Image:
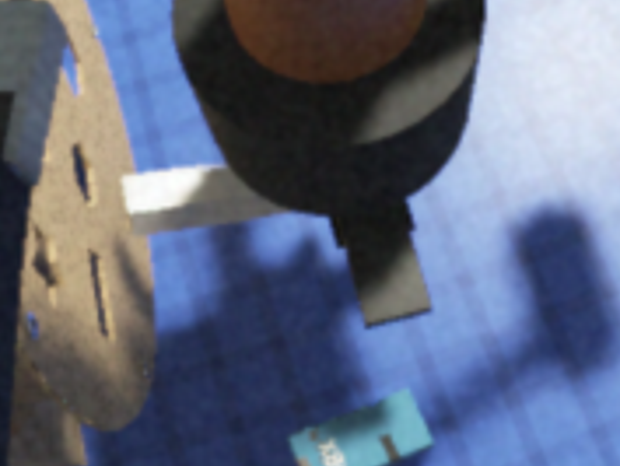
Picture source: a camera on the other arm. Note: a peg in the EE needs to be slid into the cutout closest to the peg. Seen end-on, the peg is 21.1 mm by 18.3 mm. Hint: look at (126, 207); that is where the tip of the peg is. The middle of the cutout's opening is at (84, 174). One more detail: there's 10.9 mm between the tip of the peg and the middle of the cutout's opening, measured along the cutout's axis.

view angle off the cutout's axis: 74 deg
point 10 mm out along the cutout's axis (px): (113, 167)
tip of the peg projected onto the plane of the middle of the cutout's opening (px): (94, 214)

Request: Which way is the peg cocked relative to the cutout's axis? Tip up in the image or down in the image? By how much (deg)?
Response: 6 deg up

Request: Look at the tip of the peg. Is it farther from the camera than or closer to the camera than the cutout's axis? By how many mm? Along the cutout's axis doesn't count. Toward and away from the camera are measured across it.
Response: Can't tell exactly from this view: probably between 5.0 mm closer and 12.0 mm farther. A closer look or another angle would help.

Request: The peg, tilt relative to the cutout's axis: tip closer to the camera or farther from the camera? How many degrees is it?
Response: 16 deg closer

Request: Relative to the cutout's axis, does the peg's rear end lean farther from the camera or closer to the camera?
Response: farther
